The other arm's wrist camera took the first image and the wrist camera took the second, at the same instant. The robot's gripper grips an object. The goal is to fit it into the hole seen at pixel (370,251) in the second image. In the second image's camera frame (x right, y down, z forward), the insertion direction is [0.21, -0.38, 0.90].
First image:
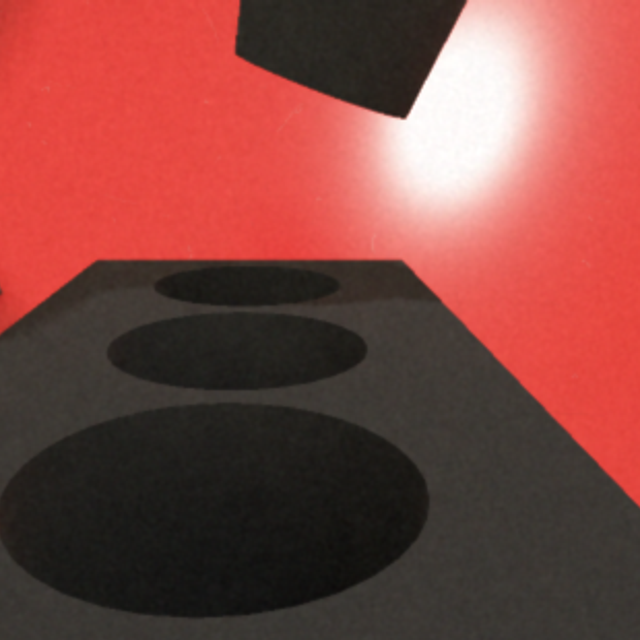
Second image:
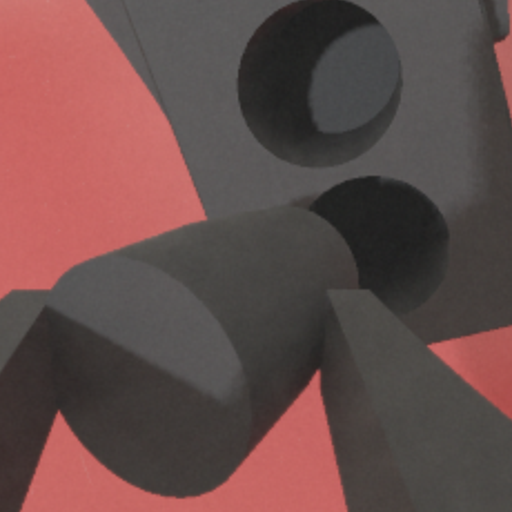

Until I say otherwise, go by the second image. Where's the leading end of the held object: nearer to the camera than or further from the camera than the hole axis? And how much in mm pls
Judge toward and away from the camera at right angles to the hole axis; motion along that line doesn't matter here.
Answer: 1.9 mm nearer
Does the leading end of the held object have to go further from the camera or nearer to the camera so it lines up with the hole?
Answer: Further
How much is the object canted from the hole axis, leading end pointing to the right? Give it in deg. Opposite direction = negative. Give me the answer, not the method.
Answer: 18.6
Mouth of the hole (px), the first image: (247, 283)
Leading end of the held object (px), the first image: (322, 85)
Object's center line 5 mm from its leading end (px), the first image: (336, 39)
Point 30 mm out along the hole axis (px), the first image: (243, 49)
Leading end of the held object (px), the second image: (290, 276)
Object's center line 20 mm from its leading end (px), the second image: (225, 321)
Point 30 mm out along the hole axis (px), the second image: (366, 314)
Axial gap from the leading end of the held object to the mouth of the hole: 25.6 mm
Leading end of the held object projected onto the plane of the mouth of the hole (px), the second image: (307, 229)
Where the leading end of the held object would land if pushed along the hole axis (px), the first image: (315, 294)
